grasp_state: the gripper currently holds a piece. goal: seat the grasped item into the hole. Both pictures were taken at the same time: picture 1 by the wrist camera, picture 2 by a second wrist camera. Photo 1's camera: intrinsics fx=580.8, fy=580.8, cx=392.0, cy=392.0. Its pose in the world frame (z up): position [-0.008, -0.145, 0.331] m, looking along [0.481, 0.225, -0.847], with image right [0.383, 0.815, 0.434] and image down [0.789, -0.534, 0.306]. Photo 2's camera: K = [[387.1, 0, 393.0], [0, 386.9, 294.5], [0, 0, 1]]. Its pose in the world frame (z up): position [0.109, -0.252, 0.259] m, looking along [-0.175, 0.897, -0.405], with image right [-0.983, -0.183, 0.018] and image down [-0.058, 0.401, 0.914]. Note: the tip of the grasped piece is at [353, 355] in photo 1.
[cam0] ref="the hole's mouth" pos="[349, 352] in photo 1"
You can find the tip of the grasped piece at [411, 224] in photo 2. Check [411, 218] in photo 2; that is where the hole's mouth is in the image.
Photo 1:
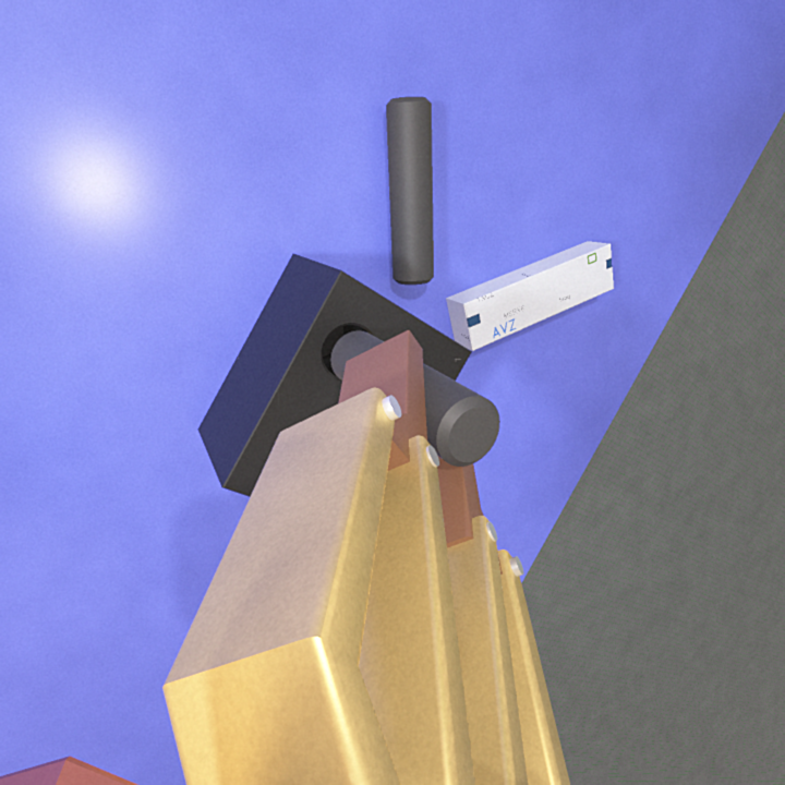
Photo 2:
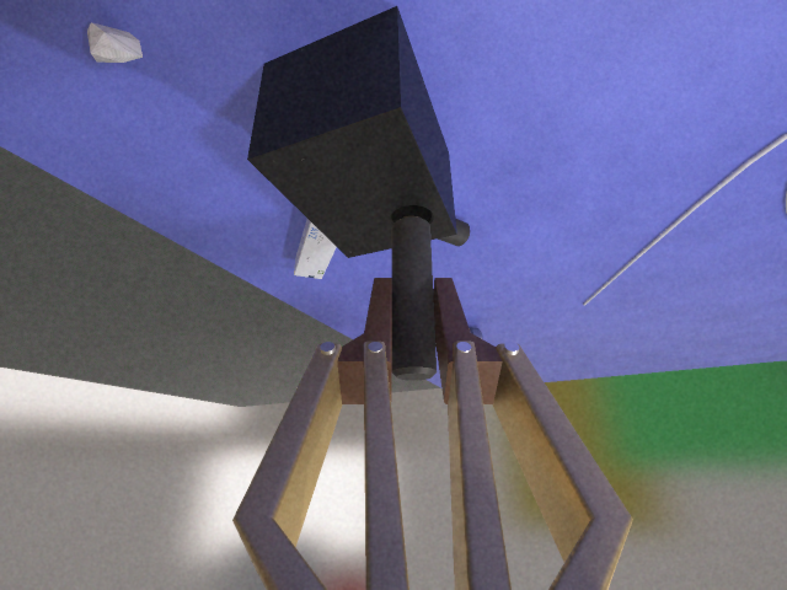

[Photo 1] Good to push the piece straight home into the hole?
Yes. It's lined up and straight, so push it straight in.
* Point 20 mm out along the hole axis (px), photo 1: [373, 368]
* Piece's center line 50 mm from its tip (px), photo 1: [428, 404]
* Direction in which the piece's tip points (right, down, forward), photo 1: [-0.45, -0.31, 0.84]
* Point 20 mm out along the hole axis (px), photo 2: [413, 255]
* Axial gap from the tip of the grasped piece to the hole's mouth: 3.2 mm
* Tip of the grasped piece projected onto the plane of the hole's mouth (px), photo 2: [410, 218]
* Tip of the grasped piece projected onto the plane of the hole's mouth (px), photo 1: [350, 353]
